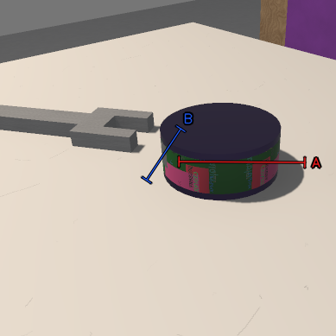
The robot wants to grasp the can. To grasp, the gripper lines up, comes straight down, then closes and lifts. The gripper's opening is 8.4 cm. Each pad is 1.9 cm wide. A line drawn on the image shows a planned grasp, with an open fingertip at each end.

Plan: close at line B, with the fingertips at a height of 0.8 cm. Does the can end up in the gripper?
No.
